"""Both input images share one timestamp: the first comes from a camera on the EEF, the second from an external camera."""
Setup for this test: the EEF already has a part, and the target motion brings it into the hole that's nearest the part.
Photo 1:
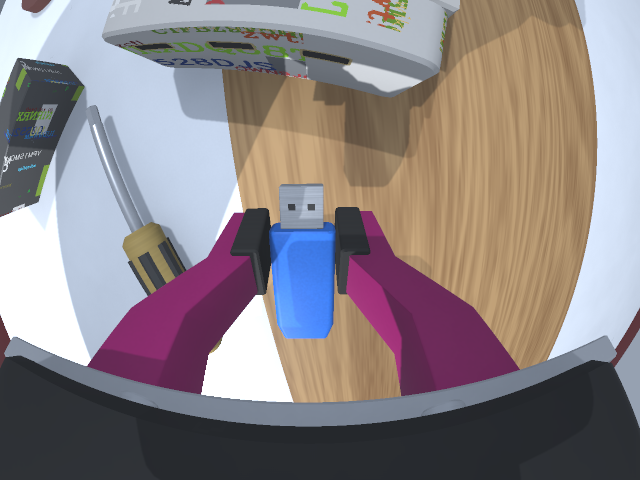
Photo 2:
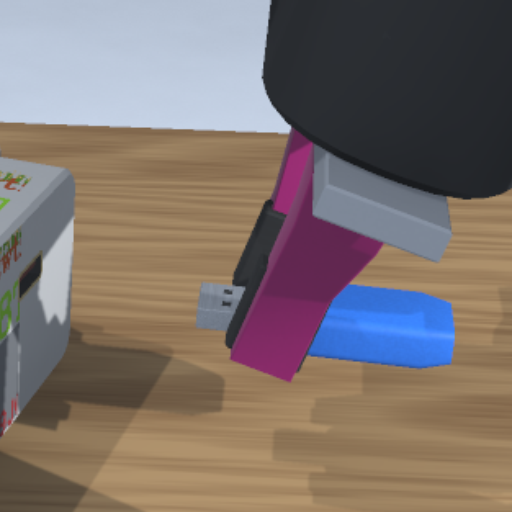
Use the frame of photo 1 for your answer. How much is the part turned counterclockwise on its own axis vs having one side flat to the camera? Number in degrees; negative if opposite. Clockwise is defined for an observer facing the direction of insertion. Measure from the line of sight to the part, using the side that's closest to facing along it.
3
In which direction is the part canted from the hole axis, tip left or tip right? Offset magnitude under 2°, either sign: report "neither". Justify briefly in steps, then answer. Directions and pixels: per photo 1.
Tip at [301, 184]
50 mm back along its center line: [305, 330]
If it were straight, that would be at [275, 329]
The difference has a component of 29.9 px right
At about 2.88 px/mm, that's 29.9 / 2.88 = 10.4 mm
Its tail end leans asin(10.4 / 50) = 12° that way, so its tip points left
So: Left
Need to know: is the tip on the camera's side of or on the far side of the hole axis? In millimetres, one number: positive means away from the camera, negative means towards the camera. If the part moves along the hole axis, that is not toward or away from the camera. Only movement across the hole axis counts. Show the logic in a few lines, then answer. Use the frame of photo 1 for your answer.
Photo 1: tip at [301, 184], hole at [325, 57]
Photo 2: tip at [198, 304], hole at [30, 275]
Let g be the gap along the axis, d the offset away from photo 1's camera, and s the offset to the right in photo 1
s ≈ 0.8 mm
In photo 1 it looks 34.3 mm out along the axis: 0.95 g + 0.32 d = 34.3
In photo 2 it looks -0.9 mm across the axis (down is positive): 0.89 d - 0.45 s = -0.9
Solving: g = 36.3 mm, d = -0.6 mm
So: -0.6
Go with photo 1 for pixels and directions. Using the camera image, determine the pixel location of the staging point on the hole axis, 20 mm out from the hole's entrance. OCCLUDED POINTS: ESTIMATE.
[310, 125]
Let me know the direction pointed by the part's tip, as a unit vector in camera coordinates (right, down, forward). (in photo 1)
[0.00, -0.93, -0.36]
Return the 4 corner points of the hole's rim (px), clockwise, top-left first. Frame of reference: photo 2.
[41, 252], [40, 274], [18, 299], [19, 277]
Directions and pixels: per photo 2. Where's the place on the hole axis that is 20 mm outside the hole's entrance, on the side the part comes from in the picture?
[120, 293]
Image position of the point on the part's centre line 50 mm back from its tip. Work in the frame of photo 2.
[447, 332]
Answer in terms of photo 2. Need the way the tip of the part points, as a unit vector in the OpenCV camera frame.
[-0.99, -0.10, 0.12]
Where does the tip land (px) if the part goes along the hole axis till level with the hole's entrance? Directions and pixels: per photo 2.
[31, 272]
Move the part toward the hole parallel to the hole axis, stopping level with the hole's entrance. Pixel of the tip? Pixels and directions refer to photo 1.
[328, 57]
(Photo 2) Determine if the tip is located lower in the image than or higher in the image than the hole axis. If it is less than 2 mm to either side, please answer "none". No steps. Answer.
none
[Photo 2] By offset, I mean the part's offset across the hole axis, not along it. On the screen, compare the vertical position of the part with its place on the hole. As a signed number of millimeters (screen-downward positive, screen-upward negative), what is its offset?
-0.9 mm
